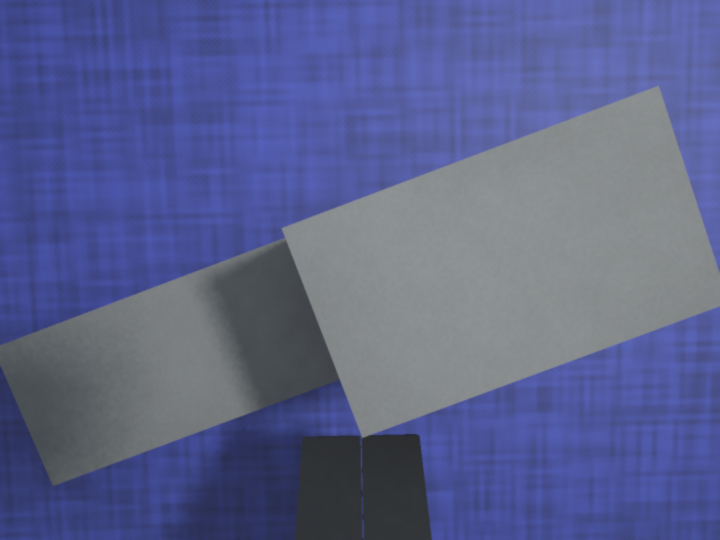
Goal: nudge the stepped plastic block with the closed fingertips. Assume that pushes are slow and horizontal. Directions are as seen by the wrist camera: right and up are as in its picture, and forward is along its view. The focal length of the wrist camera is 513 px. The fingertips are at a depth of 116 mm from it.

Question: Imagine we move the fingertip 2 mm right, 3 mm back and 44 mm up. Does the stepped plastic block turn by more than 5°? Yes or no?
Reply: Yes

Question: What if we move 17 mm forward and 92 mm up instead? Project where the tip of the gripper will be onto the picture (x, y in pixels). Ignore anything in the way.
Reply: (361, 80)

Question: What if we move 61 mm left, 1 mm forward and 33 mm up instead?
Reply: (91, 317)

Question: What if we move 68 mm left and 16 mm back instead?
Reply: (10, 492)

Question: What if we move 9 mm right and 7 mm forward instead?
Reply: (397, 450)

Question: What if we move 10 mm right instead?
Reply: (403, 462)
